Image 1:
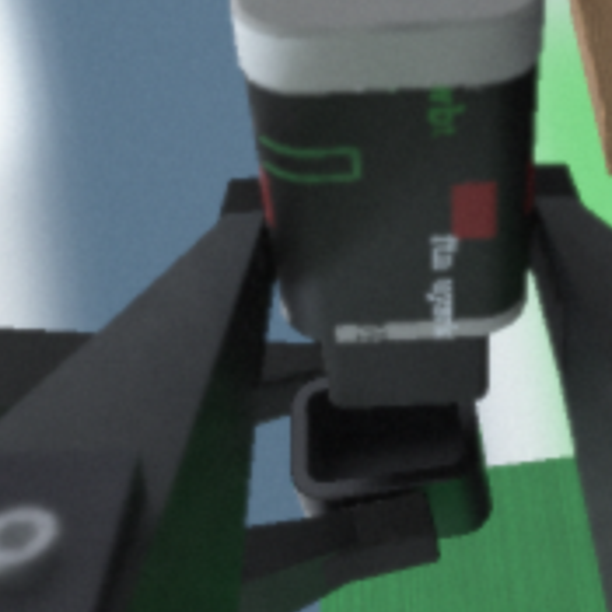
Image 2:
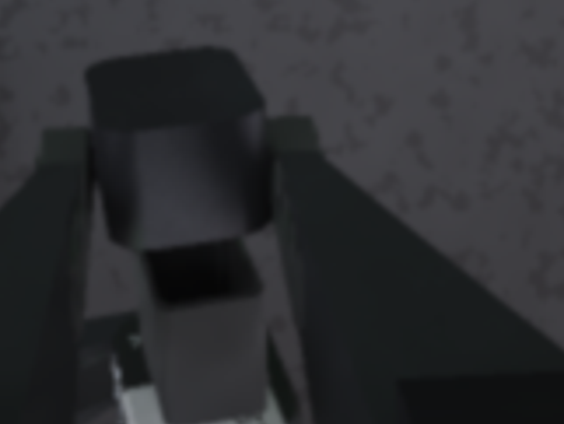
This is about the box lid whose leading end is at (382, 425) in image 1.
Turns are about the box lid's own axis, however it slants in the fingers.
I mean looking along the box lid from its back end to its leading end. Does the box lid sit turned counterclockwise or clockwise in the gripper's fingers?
counterclockwise

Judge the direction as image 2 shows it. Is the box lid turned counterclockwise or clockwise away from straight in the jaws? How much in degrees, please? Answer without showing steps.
7° counterclockwise

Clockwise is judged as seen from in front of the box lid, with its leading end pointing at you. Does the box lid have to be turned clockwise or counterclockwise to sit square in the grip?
counterclockwise

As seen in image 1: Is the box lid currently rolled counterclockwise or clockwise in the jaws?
clockwise
